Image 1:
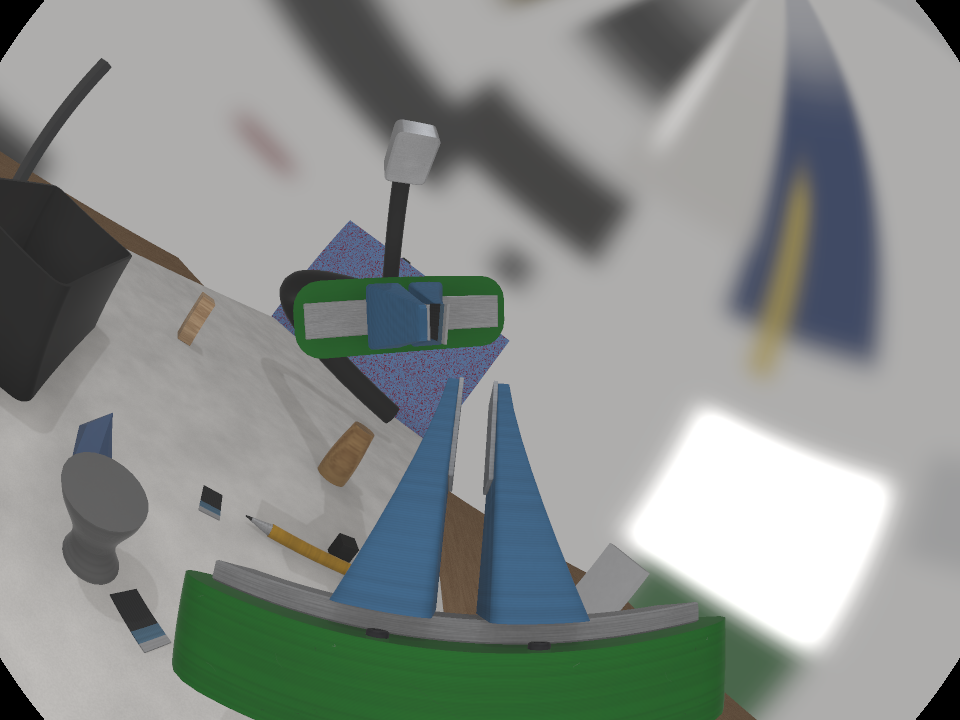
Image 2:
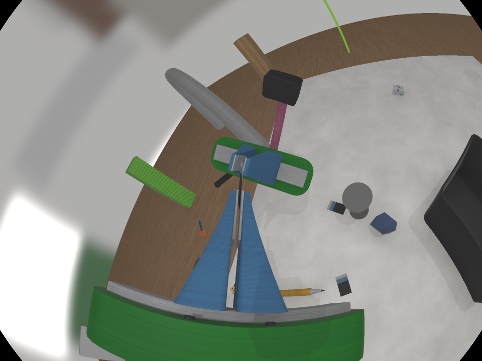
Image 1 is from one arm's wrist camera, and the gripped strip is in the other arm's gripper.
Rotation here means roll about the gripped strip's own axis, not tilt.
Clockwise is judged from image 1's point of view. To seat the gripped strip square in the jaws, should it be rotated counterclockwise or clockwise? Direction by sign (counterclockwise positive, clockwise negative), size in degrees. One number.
6

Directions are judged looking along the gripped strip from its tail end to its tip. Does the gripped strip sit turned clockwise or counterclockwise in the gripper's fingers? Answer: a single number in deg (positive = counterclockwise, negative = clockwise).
6
